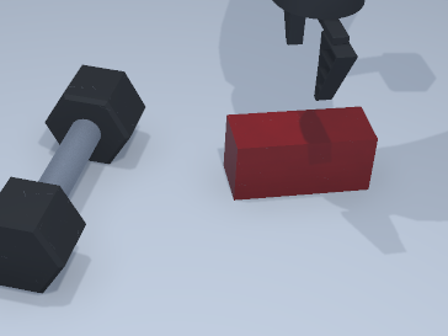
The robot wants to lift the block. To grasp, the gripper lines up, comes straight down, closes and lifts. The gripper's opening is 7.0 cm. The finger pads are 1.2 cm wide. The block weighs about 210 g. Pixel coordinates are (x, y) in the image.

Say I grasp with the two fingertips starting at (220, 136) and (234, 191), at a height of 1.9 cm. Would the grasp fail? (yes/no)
no
